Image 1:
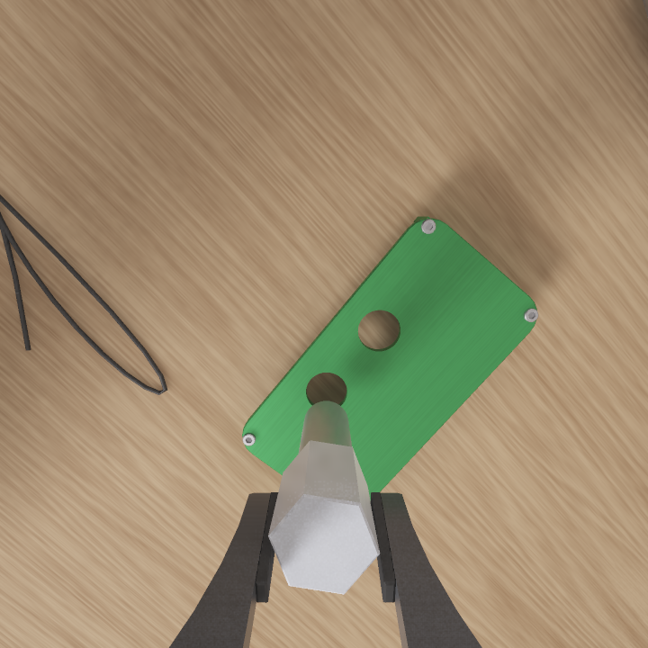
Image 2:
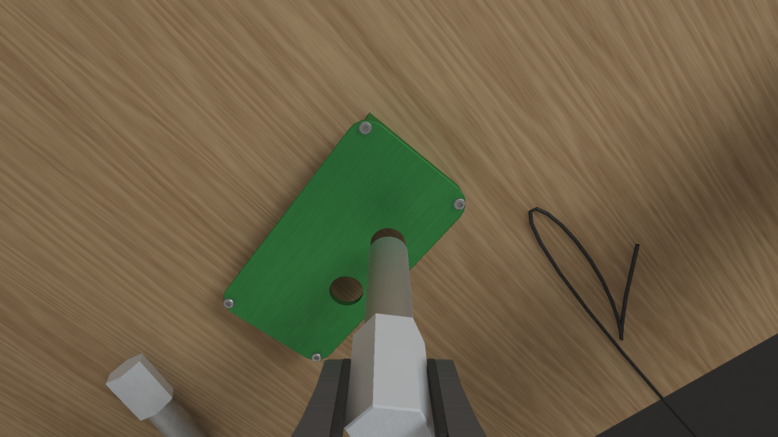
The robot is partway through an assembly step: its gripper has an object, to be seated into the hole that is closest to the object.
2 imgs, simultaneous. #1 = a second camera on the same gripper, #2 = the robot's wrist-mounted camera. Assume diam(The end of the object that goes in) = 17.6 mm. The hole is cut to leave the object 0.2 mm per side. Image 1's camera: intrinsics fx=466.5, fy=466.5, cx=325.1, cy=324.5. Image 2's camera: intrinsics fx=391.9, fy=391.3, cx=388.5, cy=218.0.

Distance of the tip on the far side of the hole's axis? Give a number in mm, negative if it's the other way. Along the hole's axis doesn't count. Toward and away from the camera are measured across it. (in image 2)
-5.1
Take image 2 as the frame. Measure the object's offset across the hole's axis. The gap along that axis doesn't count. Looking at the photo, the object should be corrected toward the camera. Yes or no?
No
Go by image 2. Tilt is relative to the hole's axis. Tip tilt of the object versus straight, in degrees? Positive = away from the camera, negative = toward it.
-7°
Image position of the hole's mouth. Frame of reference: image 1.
(326, 392)
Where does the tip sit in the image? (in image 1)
(326, 422)
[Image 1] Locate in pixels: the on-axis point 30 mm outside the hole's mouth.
(326, 421)
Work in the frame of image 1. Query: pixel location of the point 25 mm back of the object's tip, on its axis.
(325, 445)
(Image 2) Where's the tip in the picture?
(388, 253)
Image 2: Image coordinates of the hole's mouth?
(388, 244)
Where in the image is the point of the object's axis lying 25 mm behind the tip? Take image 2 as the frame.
(388, 288)
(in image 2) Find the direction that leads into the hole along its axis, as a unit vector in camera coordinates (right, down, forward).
[0.00, -0.37, 0.93]
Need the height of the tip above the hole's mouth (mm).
20.0
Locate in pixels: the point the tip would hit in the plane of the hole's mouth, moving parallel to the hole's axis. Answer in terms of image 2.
(388, 235)
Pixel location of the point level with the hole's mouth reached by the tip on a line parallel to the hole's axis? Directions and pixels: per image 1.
(326, 403)
